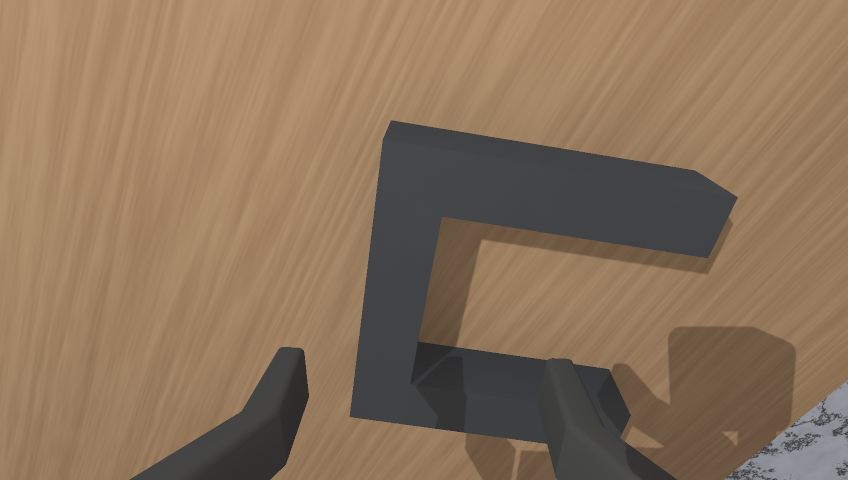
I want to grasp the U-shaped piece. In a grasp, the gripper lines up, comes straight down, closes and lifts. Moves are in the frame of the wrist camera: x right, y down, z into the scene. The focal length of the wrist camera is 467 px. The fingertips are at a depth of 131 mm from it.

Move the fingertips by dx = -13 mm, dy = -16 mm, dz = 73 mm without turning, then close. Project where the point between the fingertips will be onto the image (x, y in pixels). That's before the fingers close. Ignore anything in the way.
(393, 294)

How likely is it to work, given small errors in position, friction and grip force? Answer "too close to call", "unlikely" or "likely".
likely

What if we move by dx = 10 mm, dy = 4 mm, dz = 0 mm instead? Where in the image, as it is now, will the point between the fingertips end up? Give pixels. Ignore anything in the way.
(461, 393)

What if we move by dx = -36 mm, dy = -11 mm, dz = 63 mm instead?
(336, 307)

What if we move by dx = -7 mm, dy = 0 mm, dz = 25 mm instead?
(403, 357)

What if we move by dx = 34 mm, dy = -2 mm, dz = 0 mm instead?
(544, 374)

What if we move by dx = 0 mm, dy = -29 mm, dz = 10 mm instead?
(423, 274)

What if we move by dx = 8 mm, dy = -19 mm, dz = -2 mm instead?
(451, 314)

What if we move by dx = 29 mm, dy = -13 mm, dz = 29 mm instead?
(509, 315)
